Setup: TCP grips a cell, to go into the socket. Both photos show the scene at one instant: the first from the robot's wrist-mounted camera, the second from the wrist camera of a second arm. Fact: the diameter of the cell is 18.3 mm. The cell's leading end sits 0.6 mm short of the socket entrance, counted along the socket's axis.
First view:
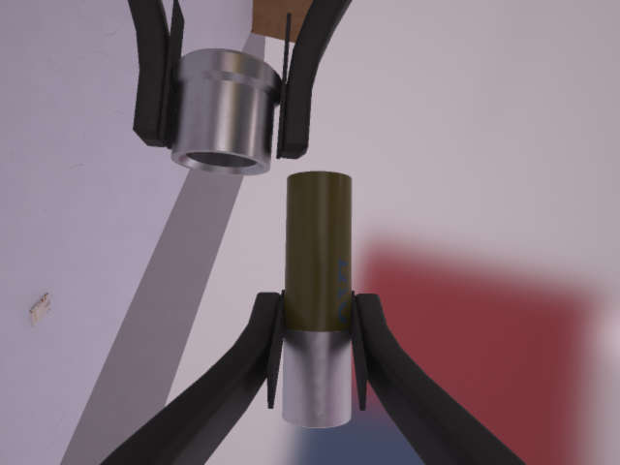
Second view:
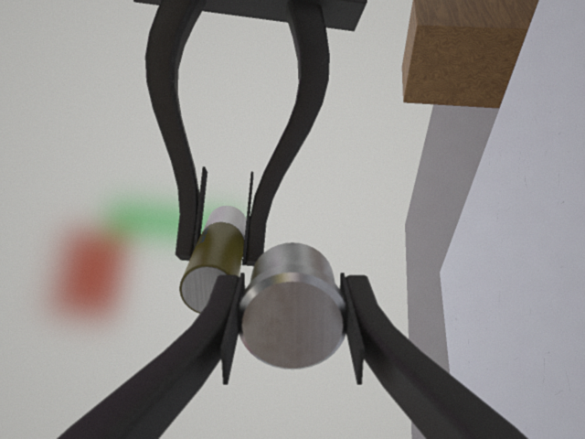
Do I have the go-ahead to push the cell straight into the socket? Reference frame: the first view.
No. Swing the cell's back end 3° left, pivoting on its tip. Move the cell 26.9 mm left and 3.5 mm closer to the camera. Then push it straight in.

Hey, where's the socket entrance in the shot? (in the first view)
[221, 164]

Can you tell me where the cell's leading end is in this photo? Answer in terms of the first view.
[319, 177]

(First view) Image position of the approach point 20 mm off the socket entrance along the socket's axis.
[214, 238]

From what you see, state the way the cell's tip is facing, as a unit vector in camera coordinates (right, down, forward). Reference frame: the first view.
[0.01, -0.99, 0.10]

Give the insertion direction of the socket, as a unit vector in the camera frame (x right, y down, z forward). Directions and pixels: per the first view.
[0.06, -0.99, 0.11]

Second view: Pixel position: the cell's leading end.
[208, 290]

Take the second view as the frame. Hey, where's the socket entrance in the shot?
[292, 281]

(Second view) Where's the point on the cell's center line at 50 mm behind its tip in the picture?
[224, 235]

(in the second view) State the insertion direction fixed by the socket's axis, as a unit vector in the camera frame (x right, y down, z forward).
[0.00, 0.32, -0.95]

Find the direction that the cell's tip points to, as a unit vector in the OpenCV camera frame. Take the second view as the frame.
[0.05, 0.32, -0.95]

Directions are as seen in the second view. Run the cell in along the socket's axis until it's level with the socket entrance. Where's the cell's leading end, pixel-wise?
[207, 291]

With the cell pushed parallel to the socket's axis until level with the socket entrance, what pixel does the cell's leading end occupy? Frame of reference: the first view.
[319, 176]

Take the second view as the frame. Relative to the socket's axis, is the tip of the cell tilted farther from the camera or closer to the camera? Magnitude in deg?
closer, 1°
